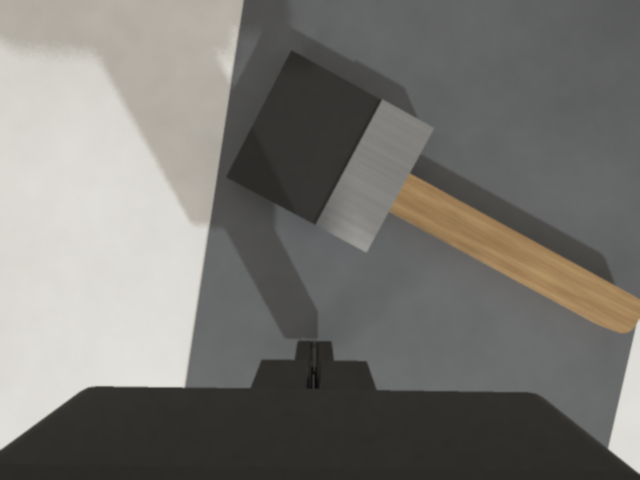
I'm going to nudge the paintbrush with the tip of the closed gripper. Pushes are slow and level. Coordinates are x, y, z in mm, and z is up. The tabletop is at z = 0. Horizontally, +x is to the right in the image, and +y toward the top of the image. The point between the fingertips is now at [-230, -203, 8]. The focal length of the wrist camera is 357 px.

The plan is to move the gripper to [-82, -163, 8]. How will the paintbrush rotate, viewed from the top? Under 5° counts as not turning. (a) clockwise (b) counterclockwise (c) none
b

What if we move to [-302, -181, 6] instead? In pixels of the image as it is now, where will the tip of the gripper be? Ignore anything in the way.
[160, 309]

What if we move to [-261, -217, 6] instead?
[248, 382]

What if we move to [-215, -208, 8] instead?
[345, 365]
